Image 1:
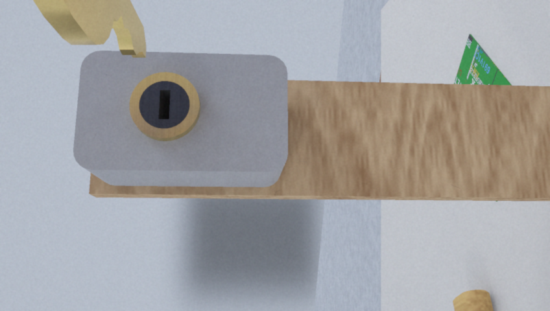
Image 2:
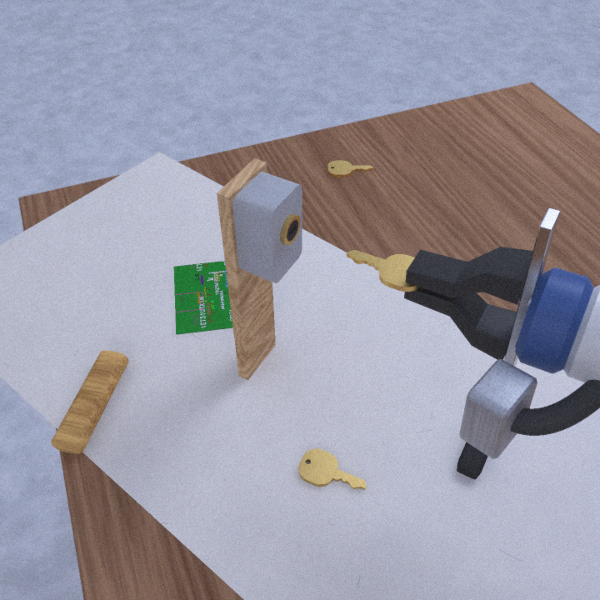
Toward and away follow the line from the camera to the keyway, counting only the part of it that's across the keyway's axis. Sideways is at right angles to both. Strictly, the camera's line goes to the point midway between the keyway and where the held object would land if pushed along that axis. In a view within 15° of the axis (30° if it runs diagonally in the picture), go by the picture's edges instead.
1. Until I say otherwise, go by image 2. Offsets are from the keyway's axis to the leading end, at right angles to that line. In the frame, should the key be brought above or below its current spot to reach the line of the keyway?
Above

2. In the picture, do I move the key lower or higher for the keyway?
Move it higher in the picture.

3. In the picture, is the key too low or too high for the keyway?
It's too low in the picture.

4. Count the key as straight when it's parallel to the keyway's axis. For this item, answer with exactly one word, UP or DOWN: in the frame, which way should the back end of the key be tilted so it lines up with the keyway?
DOWN

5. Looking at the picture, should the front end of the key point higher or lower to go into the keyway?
higher

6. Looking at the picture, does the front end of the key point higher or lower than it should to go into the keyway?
lower

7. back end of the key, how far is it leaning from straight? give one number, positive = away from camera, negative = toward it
-1.9°

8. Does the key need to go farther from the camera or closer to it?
Farther from the camera, by 1 mm.

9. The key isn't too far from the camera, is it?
No, it isn't.

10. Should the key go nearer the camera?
No
